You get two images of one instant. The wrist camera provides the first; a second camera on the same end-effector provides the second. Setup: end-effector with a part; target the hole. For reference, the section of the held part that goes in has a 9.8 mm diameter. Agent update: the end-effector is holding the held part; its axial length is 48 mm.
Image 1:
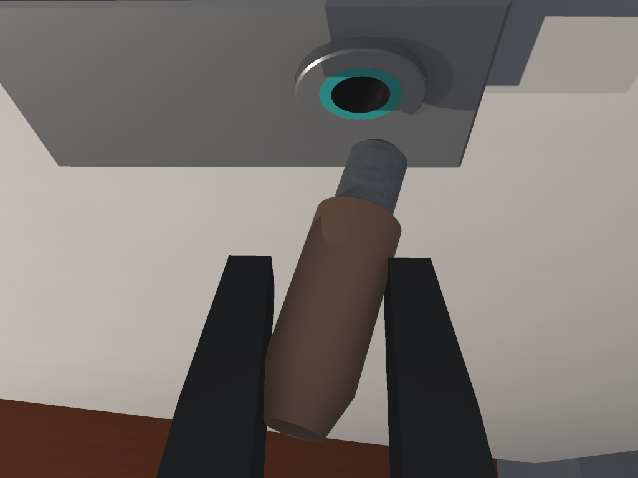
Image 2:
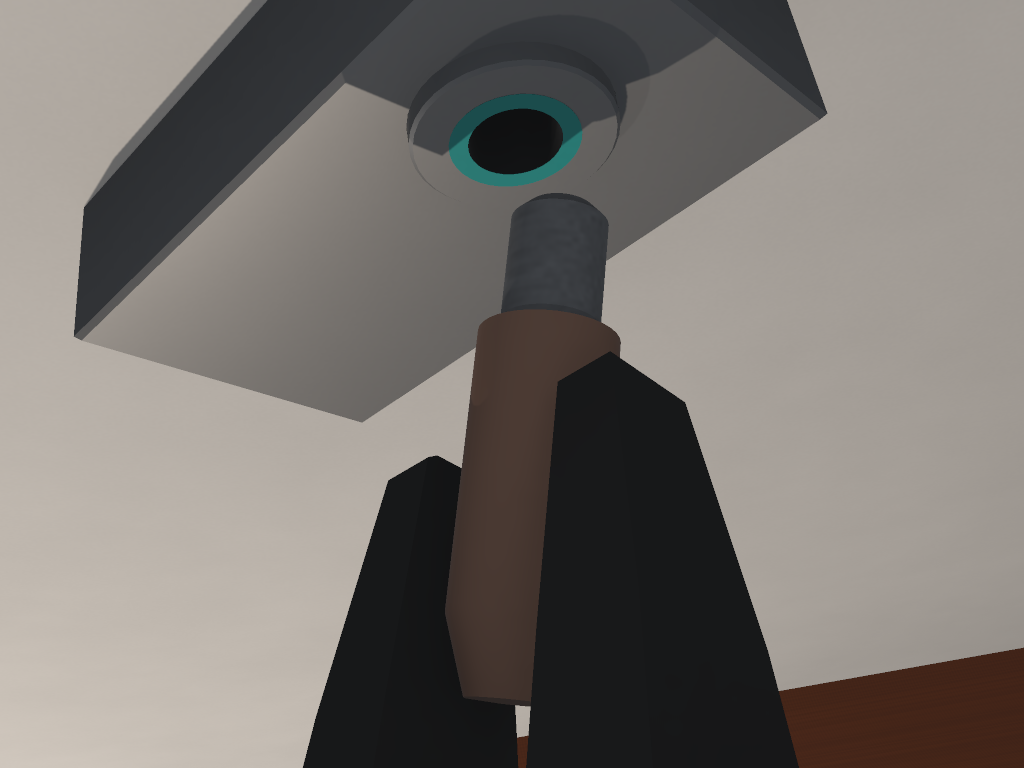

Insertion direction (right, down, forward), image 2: [-0.13, -0.87, 0.48]
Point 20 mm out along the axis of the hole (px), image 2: [542, 297]
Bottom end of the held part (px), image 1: [380, 151]
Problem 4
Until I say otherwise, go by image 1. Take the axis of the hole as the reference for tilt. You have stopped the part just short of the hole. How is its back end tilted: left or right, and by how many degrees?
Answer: Left, 16°
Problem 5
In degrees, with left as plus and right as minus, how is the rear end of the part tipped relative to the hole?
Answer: +16°
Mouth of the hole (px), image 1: [360, 95]
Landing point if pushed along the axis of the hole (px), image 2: [545, 129]
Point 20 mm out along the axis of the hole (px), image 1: [361, 196]
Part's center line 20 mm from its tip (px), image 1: [348, 254]
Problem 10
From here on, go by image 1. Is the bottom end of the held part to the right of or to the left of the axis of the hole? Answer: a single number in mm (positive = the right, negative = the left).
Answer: 3.3
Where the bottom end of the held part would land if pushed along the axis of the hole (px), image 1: [379, 99]
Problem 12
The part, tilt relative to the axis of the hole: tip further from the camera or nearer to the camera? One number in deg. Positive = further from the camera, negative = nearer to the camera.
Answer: 4
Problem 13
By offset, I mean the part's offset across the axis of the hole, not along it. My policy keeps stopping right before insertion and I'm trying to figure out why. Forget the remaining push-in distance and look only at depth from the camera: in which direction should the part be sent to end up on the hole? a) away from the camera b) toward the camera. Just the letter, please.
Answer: b
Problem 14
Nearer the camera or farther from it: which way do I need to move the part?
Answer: Nearer the camera.
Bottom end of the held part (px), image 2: [561, 210]
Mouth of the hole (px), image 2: [515, 142]
